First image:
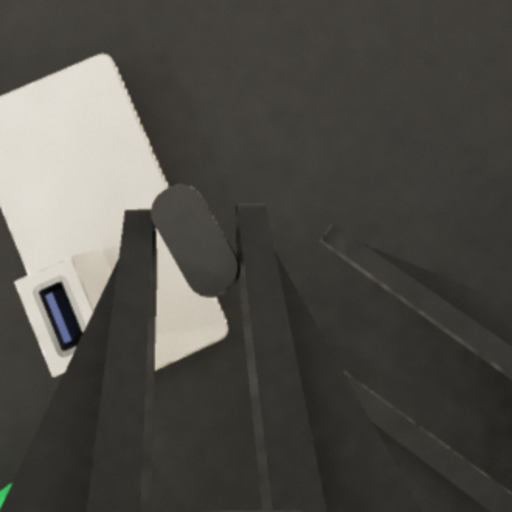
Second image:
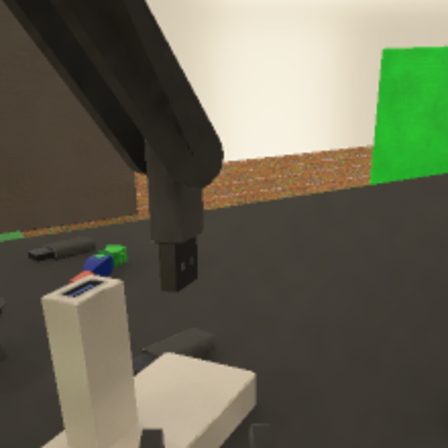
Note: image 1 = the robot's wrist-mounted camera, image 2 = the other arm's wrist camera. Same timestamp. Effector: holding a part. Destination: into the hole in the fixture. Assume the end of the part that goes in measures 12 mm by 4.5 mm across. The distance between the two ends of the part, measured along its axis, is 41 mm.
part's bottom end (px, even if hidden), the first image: (201, 243)
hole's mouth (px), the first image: (62, 316)
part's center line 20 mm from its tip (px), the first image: (198, 242)
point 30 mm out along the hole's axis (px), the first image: (28, 337)
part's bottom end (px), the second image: (179, 284)
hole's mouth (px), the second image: (83, 288)
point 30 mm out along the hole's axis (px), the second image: (66, 172)
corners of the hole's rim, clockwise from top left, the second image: (60, 294), (91, 279), (105, 282), (74, 297)
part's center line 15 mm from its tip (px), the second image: (177, 223)
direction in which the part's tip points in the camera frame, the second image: [-0.01, 0.91, 0.41]
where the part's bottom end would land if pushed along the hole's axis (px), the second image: (181, 303)
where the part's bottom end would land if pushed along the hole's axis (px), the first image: (202, 243)
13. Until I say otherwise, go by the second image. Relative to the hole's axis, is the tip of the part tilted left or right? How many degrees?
1.5° left
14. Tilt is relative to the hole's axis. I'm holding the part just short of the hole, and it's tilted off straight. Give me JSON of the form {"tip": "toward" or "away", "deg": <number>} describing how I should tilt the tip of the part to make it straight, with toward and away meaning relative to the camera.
{"tip": "away", "deg": 2.1}
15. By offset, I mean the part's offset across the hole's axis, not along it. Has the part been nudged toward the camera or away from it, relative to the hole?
Toward it
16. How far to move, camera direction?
17.0 mm away from the camera.
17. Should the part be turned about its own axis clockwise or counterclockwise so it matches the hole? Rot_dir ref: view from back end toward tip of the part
clockwise
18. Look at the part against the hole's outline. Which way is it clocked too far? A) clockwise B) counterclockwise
B
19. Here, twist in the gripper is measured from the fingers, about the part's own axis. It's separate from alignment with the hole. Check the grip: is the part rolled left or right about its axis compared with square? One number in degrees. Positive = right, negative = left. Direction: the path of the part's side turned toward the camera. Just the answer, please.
27.9
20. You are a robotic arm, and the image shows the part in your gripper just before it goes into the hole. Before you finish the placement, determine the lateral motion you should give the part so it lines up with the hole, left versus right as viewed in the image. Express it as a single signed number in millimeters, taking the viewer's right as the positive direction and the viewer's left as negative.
-24.2 mm
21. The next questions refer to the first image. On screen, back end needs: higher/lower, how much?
Lower, 2.3°
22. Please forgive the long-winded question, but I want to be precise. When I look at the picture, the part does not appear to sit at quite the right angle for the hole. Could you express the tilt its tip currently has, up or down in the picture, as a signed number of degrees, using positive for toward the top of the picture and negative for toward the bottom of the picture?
-2.3°
